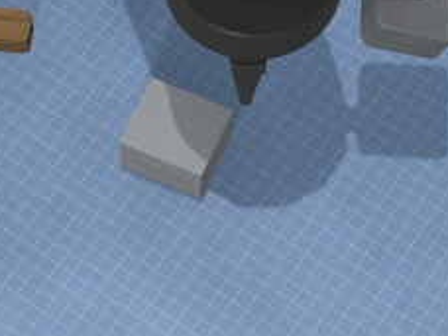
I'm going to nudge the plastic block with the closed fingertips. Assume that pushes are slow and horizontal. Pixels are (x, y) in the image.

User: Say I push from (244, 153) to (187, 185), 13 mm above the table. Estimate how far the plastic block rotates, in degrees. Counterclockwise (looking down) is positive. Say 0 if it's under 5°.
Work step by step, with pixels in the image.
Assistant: In the image, it goes mostly left.
The center of mass is at (176, 138).
The push's line passes below the center of mass.
Pushing left, below the center of mass, turns it clockwise.
Answer: -24
